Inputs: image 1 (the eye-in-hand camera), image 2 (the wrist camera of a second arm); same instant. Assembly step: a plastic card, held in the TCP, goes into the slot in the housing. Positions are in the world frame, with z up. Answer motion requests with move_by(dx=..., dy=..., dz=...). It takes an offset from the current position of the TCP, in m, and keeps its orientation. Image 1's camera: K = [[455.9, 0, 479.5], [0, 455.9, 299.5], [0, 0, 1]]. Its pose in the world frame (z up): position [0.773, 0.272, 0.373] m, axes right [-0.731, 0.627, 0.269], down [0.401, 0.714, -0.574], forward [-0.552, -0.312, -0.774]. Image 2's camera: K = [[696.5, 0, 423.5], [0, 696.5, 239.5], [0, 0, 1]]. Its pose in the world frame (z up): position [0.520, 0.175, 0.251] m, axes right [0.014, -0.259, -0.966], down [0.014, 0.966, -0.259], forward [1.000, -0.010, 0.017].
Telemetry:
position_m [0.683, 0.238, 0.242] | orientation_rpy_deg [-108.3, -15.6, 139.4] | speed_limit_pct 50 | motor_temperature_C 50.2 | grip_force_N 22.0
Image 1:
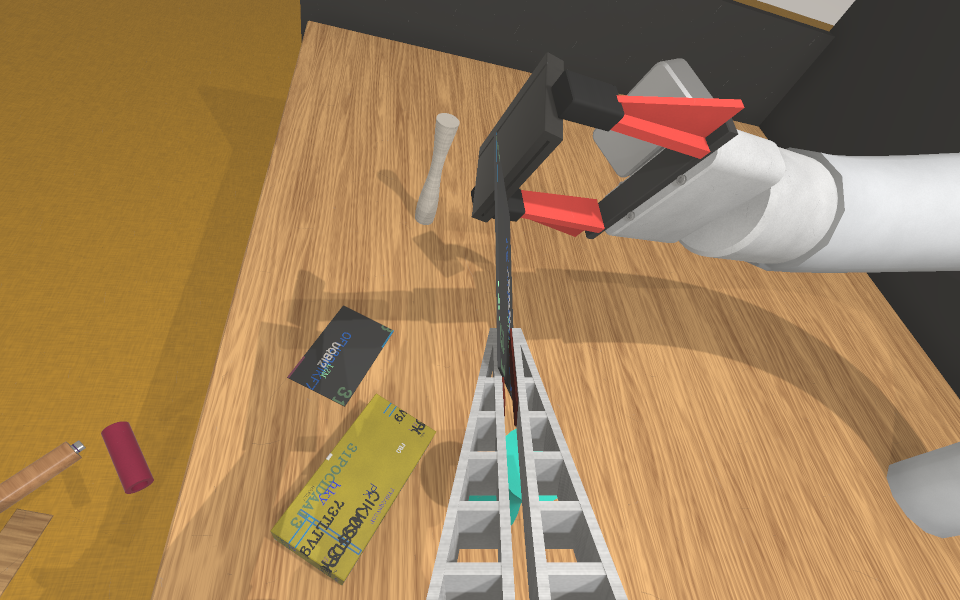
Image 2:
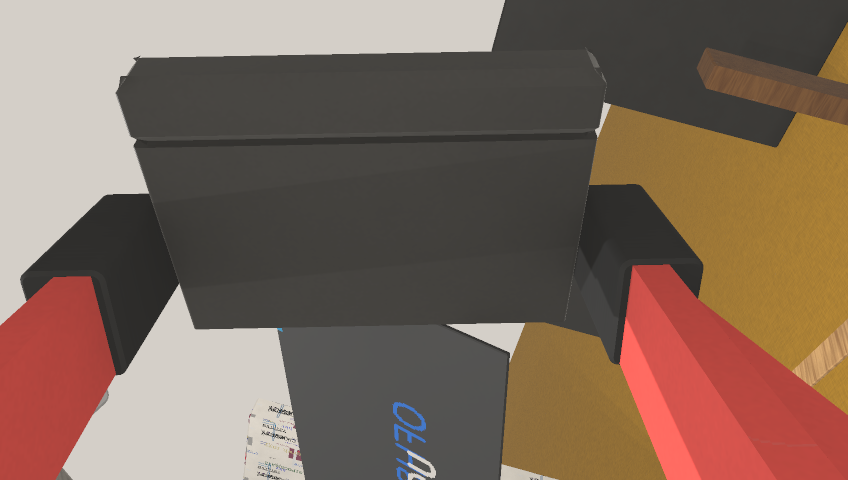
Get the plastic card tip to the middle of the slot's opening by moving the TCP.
move_by(dx=-0.005, dy=0.001, dz=-0.002)
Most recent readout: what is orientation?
[-108.3, -15.6, 139.4]
